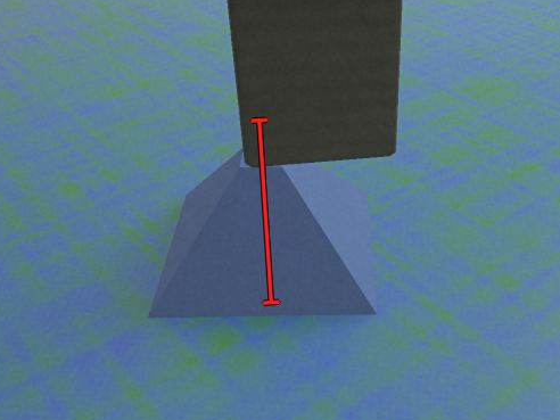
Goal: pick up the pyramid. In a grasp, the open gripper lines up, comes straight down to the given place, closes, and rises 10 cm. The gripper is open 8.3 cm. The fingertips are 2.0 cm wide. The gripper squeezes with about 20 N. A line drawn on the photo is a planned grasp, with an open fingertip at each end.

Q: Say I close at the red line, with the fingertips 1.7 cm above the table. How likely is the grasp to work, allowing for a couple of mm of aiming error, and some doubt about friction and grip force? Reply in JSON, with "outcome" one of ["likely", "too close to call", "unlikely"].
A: {"outcome": "unlikely"}
